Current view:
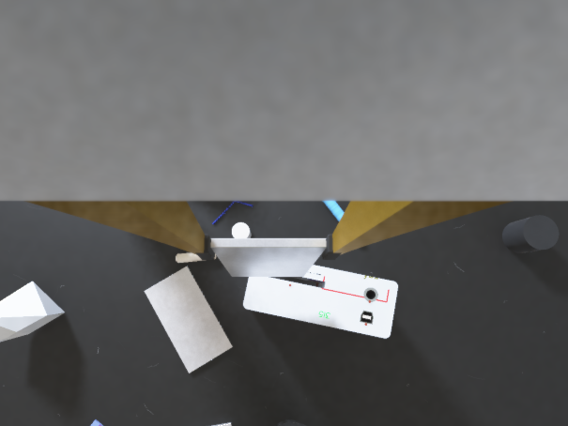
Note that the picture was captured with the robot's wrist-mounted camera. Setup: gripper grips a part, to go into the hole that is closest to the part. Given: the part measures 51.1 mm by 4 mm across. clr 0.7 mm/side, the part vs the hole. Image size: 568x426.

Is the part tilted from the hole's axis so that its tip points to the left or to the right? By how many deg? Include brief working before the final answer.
Tip at (267, 273)
50 mm back along its center line: (268, 261)
If it were straight, that would be at (265, 269)
The difference has a component of 2.1 px to the right
At about 1.75 px/mm, that's 2.1 / 1.75 = 1.2 mm
Its rear end leans asin(1.2 / 50) = 1° that way, so its tip points to the left
=> left, 1°
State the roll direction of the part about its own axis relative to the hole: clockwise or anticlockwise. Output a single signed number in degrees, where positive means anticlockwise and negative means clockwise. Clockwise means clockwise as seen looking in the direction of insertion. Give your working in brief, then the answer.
Across its tip, its midline runs from (231, 273) to (303, 273)
Matched to the hole, that would run from (232, 266) to (302, 281)
So it's rolled about 12° anticlockwise
=> 12
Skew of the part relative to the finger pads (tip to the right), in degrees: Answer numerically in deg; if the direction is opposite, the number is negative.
0
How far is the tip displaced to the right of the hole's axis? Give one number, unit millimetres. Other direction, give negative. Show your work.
Tip at (267, 273), hole at (291, 278)
Gap along the axis ≈ 21.7 mm
Pushed straight in, it lands at (268, 275)
Its miss has a component of 23.2 px to the left
Scale that way ≈ 1.29 px/mm
Offset = 23.2 / 1.29 = 18.0 mm
=> -18.0
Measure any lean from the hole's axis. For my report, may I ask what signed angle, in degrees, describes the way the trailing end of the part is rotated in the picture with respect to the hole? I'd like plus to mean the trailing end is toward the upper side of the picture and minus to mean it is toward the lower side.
+5°
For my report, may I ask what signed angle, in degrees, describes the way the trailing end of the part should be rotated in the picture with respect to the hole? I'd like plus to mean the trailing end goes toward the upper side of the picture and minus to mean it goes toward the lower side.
-5°
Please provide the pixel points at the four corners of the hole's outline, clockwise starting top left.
(258, 268), (325, 281), (324, 288), (257, 274)
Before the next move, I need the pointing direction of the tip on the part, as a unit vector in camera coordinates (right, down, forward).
[-0.01, 0.21, 0.98]
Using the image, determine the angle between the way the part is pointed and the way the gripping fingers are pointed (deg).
0°
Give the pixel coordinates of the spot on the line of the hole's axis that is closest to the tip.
(292, 277)
